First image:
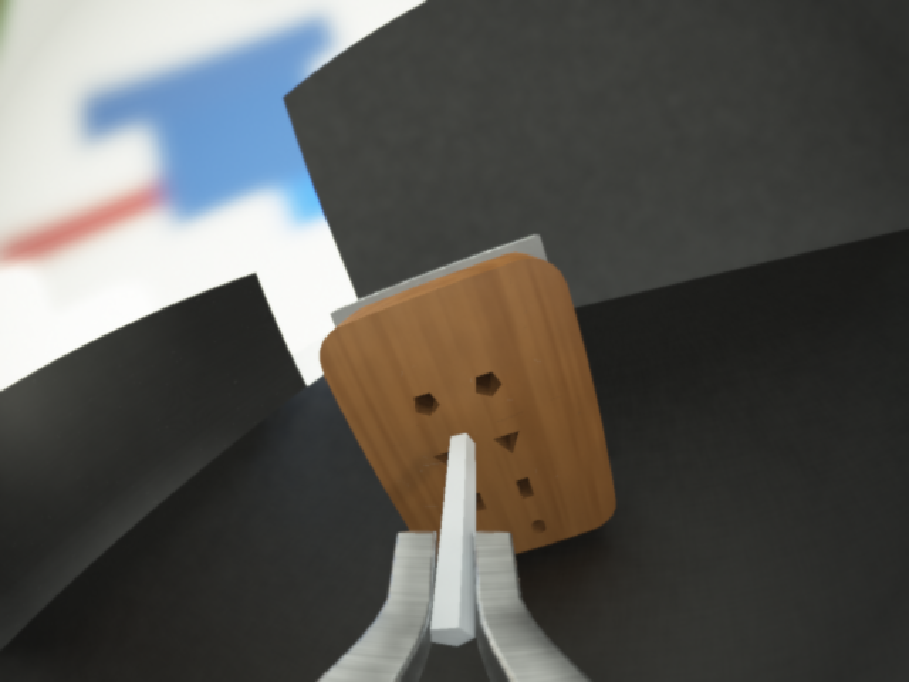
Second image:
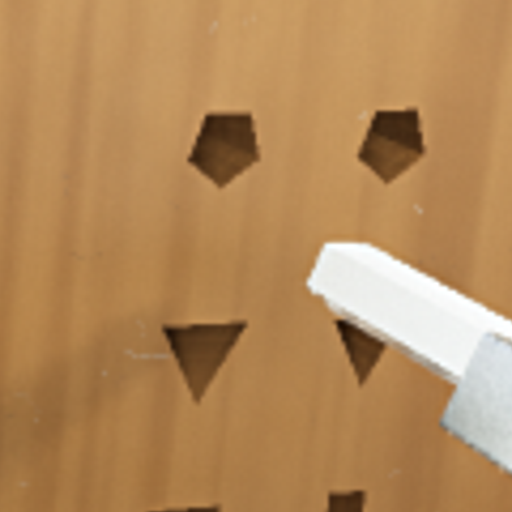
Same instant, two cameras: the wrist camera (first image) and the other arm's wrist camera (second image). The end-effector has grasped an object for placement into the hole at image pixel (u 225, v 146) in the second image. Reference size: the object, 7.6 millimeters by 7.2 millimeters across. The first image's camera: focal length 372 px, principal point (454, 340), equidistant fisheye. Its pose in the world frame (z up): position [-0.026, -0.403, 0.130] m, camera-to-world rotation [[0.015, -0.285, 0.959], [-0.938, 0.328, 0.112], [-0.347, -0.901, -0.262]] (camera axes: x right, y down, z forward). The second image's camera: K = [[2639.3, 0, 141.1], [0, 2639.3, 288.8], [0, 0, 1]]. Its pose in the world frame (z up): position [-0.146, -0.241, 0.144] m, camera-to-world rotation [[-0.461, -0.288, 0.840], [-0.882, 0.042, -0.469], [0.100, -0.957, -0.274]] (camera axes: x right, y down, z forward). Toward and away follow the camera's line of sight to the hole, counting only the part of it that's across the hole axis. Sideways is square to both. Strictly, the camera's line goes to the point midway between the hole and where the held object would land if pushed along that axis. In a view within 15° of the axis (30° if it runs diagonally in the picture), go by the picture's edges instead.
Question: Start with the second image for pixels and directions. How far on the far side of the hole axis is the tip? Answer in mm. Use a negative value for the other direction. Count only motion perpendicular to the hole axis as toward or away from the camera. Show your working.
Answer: The second image: tip at (340, 274), hole at (225, 146)
The first image: tip at (461, 443), hole at (426, 404)
Let g be the gap along the axis, d the offset away from the second image's camera, and s the offset downward in the second image
s ≈ 6.1 mm
In the second image it looks 16.1 mm out along the axis: 0.54 g + 0.84 d - 0.02 s = 16.1
In the first image it looks 12.4 mm across the axis (right is positive): 0.99 d + 0.12 s = 12.4
Solving: g = 11.7 mm, d = 11.8 mm
So: 11.8

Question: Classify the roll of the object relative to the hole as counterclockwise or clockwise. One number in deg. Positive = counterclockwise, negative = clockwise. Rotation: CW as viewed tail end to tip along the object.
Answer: -3

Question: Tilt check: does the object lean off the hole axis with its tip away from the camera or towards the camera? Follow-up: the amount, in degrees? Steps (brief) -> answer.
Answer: If it were straight, the object would be seen about 36° from end-on
It's seen about 35° from end-on
Its tail end leans 36 - 35 = 1° towards the camera, so its tip points away from the camera
So: 1° away
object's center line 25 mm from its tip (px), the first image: (458, 500)
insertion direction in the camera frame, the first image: [0.02, -0.28, 0.96]
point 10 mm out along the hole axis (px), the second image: (274, 171)
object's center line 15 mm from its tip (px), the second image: (418, 319)
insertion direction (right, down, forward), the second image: [-0.46, -0.29, 0.84]
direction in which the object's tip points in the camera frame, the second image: [-0.43, -0.29, 0.85]
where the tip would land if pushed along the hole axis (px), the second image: (282, 242)
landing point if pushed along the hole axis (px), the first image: (461, 424)
